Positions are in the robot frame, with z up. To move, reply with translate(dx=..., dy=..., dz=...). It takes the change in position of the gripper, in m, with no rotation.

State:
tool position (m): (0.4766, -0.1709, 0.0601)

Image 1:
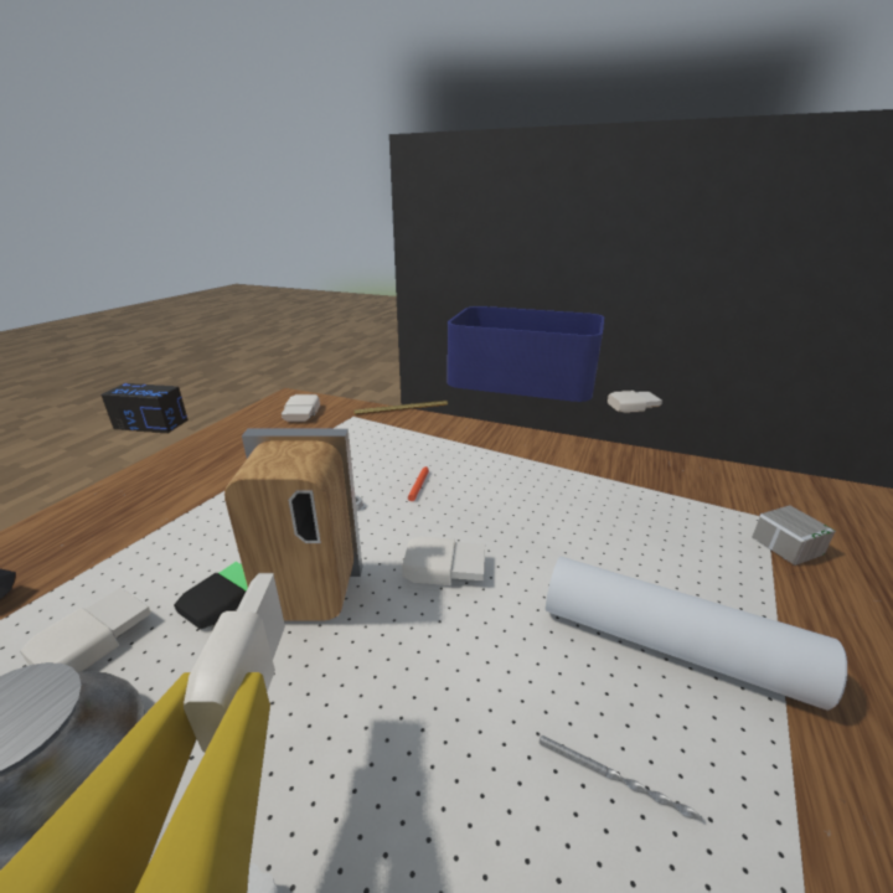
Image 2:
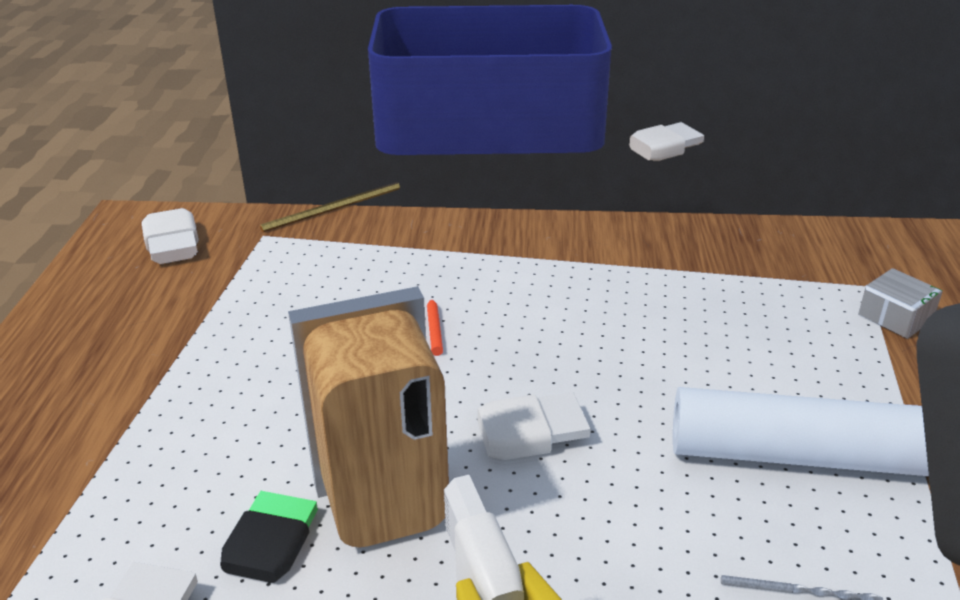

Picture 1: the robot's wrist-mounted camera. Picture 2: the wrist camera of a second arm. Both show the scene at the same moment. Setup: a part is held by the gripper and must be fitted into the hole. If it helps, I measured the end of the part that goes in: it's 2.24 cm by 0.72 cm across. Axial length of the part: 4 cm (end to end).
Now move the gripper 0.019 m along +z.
translate(dx=0.0000, dy=0.0000, dz=0.0190)
